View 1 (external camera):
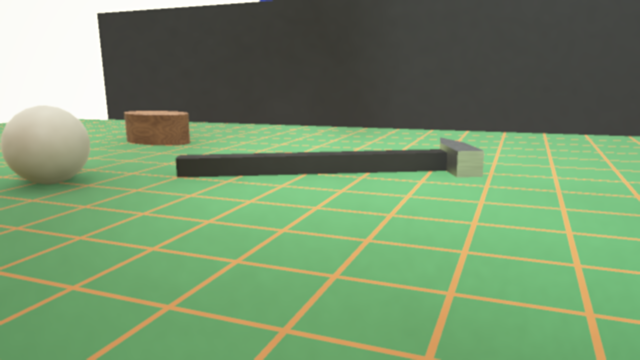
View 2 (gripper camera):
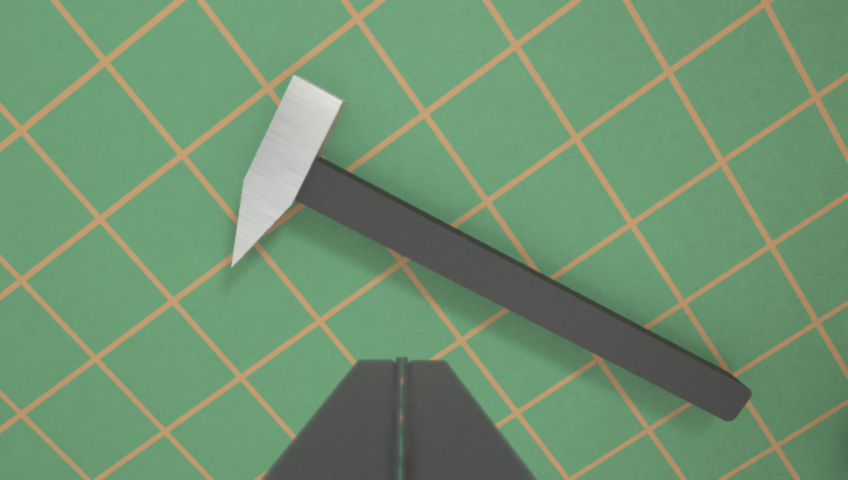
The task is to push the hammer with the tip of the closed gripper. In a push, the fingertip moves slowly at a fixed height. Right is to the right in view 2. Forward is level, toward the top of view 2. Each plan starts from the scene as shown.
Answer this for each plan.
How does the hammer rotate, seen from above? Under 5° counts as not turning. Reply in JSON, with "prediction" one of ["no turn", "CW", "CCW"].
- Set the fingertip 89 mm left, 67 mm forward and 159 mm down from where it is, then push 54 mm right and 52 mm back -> {"prediction": "no turn"}
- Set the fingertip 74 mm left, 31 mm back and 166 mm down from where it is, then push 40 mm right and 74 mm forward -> {"prediction": "CW"}
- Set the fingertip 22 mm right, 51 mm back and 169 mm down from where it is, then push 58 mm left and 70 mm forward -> {"prediction": "CCW"}
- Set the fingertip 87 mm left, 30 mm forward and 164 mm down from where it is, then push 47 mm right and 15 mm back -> {"prediction": "no turn"}
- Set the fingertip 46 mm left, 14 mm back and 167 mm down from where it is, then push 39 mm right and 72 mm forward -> {"prediction": "CCW"}
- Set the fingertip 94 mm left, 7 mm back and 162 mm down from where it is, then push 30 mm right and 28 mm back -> {"prediction": "CCW"}
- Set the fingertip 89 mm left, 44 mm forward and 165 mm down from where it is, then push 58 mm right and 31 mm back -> {"prediction": "no turn"}
